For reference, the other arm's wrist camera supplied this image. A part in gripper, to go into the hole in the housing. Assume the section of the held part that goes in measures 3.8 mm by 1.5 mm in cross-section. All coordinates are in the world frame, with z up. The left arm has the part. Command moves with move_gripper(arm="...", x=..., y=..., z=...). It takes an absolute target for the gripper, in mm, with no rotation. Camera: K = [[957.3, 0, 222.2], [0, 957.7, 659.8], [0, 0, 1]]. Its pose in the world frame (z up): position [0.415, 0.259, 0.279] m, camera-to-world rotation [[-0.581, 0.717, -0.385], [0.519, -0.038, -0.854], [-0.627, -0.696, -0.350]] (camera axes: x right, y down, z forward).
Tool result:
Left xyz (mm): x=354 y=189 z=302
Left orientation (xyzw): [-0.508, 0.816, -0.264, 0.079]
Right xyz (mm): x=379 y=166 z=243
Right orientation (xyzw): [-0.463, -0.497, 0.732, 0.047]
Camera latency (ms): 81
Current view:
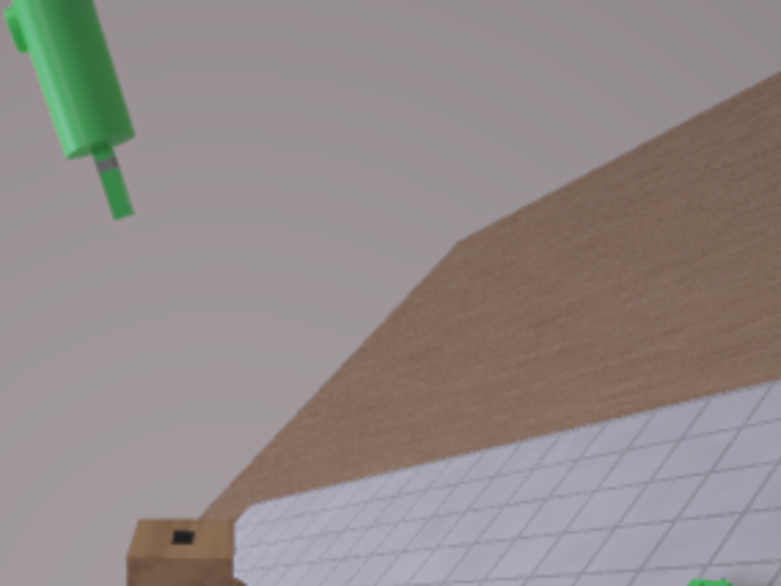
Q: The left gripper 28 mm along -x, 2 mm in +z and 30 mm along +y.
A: move_gripper(arm="left", x=326, y=219, z=304)

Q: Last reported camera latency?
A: 81 ms

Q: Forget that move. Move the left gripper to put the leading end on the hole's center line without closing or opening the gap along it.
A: move_gripper(arm="left", x=350, y=190, z=299)
